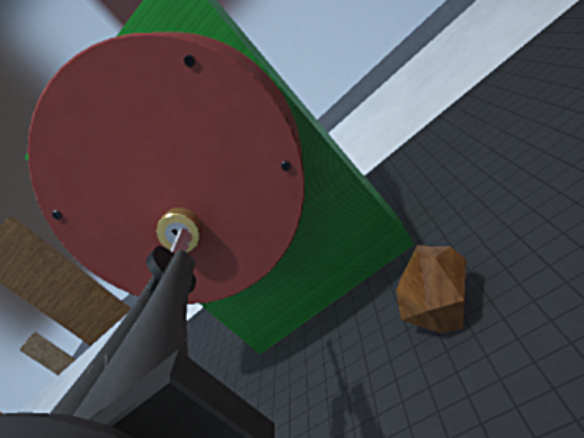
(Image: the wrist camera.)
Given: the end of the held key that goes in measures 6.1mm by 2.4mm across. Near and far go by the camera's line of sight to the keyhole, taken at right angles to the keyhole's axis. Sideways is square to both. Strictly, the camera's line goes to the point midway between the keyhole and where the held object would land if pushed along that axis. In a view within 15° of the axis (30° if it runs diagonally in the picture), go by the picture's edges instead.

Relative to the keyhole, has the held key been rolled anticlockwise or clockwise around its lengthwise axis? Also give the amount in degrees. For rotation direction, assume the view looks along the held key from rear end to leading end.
Unclear from this view: somewhere between 19 degrees clockwise and 13 degrees anticlockwise. A closer look or another angle would help.

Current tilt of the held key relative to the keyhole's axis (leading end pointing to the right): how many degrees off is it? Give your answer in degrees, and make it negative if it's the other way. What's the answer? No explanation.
-2

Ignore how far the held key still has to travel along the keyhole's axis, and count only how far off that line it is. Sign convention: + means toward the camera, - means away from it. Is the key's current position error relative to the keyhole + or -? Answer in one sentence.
The error is +.

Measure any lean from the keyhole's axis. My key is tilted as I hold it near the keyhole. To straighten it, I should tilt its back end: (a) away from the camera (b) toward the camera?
a

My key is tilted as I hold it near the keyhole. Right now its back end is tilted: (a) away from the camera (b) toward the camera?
b

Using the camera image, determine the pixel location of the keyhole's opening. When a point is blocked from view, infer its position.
[177, 234]

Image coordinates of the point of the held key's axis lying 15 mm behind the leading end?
[182, 243]

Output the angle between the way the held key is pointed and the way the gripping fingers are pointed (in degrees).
7 degrees

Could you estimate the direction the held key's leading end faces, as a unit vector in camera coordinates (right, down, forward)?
[-0.06, -0.43, 0.90]

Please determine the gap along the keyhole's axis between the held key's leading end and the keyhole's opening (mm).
10.6 mm

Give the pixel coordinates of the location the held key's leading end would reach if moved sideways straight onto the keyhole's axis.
[172, 244]

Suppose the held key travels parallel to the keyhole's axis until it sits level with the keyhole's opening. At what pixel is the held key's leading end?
[191, 222]
